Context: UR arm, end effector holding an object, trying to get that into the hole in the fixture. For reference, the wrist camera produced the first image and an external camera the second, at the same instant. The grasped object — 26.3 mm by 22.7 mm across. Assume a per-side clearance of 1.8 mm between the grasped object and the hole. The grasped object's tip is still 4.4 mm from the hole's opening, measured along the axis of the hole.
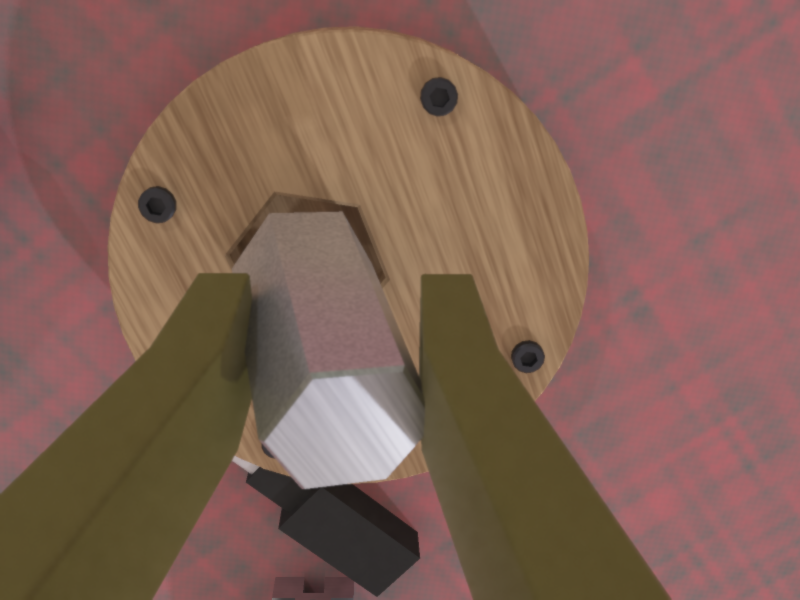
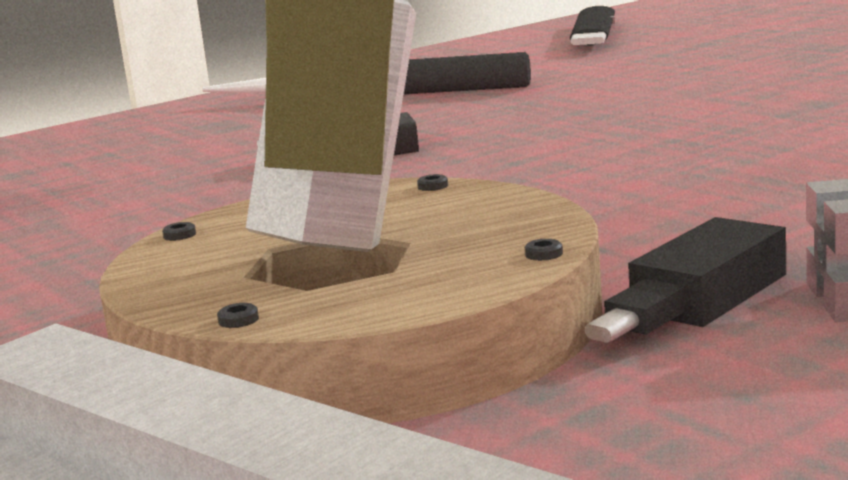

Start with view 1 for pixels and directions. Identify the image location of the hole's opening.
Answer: [308, 267]

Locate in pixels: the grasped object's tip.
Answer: [302, 264]

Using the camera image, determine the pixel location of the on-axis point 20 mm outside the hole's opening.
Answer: [299, 306]

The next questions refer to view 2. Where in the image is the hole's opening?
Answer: [328, 260]

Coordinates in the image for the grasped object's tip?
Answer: [313, 239]

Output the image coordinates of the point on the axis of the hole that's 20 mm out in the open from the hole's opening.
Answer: [315, 154]

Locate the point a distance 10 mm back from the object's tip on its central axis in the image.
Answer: [322, 185]

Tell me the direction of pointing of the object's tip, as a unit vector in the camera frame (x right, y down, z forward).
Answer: [-0.16, 0.98, 0.09]

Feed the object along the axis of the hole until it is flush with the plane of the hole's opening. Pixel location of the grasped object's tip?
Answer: [316, 262]

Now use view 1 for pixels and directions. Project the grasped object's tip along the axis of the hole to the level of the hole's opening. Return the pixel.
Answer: [304, 256]

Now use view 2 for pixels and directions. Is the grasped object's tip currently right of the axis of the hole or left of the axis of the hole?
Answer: Left

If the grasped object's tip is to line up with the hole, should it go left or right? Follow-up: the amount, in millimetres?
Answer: Right, 2.3 mm

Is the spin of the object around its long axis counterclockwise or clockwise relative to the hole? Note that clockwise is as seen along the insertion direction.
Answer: Counterclockwise

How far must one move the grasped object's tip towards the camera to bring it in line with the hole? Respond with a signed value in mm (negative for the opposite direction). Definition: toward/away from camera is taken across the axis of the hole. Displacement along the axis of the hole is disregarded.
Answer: -0.3

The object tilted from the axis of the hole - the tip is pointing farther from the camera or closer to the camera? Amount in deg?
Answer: Closer, 11°

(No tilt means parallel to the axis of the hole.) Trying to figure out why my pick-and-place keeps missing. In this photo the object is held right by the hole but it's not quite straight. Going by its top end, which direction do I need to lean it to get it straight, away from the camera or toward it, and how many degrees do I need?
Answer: Toward the camera, 11°

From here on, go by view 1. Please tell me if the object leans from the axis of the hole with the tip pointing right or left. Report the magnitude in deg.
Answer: Left, 16°

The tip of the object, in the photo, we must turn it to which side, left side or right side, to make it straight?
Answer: right
